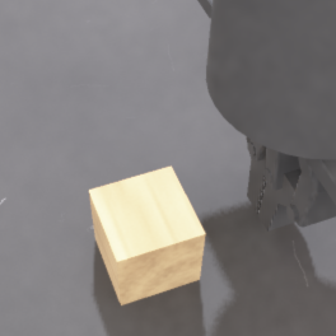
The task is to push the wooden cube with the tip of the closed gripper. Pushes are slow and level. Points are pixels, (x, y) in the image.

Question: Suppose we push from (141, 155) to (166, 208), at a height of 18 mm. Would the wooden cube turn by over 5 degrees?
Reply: Yes
